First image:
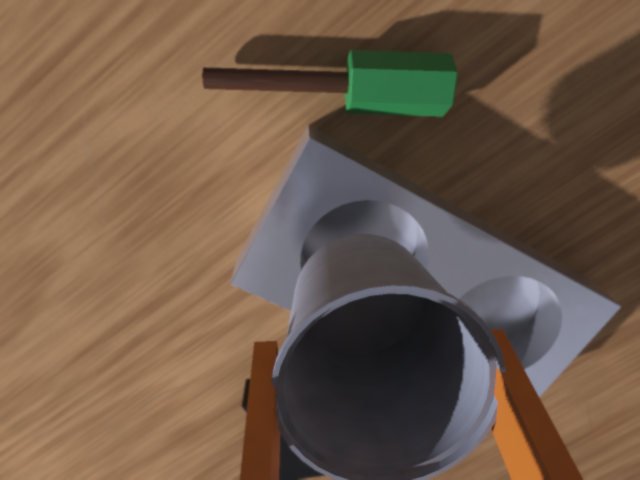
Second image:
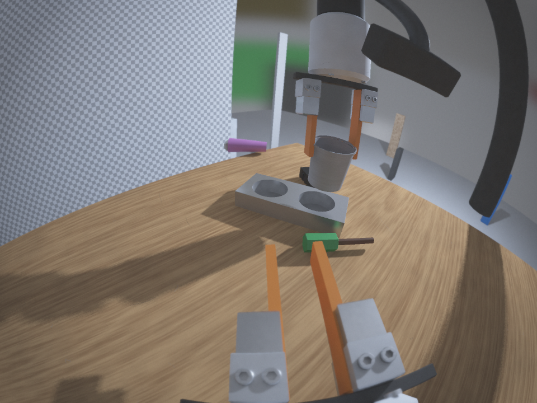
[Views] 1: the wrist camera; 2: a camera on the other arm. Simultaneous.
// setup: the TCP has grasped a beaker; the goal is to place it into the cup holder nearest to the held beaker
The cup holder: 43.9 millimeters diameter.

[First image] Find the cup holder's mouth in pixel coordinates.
(364, 261)
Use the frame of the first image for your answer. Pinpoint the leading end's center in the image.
(361, 297)
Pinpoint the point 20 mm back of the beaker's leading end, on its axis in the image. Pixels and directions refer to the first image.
(370, 330)
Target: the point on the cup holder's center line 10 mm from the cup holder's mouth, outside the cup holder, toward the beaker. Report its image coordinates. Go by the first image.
(368, 275)
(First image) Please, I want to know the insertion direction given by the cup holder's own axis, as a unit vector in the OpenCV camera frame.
[-0.04, -0.40, 0.92]
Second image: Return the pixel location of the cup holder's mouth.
(316, 200)
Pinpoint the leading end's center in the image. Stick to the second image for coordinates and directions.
(324, 181)
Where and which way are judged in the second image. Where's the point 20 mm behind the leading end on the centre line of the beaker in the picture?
(328, 166)
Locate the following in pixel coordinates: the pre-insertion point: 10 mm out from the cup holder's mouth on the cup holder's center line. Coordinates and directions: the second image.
(318, 193)
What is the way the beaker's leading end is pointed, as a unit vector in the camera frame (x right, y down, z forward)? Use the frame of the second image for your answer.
[-0.07, 0.78, 0.62]
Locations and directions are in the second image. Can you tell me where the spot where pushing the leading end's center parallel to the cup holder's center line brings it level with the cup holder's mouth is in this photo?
(320, 201)
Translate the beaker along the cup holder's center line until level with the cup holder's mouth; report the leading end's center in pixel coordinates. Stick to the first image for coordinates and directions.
(352, 258)
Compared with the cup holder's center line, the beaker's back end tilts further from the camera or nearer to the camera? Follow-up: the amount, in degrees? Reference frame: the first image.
5° nearer
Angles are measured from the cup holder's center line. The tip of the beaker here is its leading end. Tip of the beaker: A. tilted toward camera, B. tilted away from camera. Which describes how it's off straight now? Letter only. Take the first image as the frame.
B
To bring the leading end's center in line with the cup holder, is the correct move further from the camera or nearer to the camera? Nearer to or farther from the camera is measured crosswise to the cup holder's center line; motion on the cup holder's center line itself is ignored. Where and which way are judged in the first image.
Further
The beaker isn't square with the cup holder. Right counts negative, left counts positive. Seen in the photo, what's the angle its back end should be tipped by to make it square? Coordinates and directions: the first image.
2°
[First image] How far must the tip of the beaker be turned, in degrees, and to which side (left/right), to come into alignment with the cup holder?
2 degrees, right
